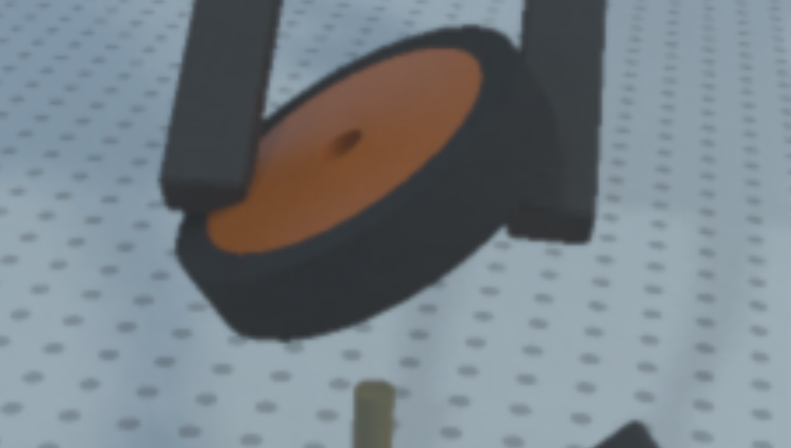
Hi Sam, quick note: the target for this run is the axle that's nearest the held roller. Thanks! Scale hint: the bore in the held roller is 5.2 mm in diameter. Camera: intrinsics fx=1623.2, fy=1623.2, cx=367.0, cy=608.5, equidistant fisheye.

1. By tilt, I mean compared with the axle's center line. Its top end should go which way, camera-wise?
Away from the camera.

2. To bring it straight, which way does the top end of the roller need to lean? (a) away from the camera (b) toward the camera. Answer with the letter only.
a

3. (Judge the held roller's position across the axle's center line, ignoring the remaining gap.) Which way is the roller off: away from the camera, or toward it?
away

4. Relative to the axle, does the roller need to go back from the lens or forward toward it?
Forward toward the lens, 1.5 mm.

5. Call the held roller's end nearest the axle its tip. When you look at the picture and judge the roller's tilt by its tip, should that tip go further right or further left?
The tip should go further left.
